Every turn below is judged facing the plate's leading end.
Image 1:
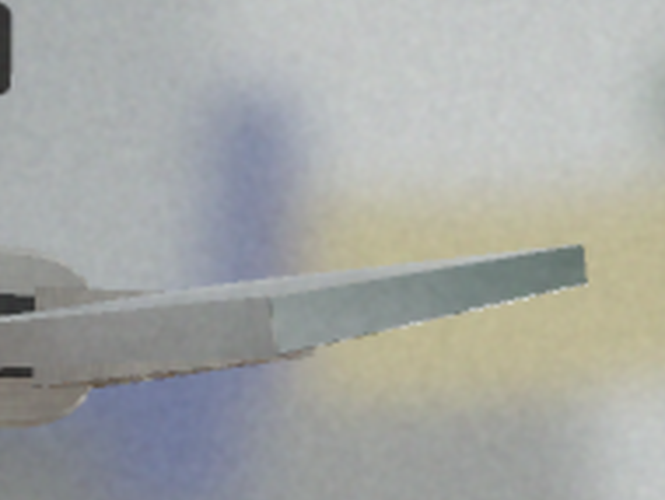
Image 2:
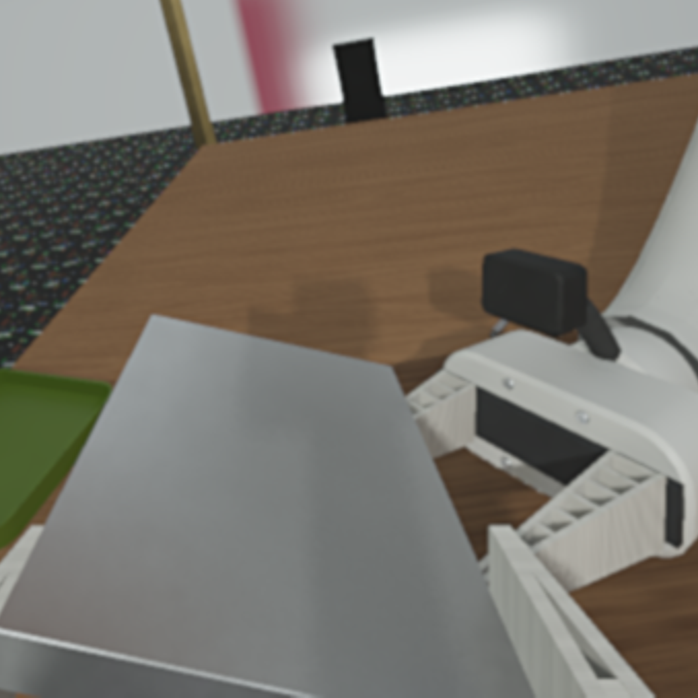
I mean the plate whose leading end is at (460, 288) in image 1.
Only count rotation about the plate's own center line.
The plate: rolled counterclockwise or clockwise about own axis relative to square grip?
counterclockwise
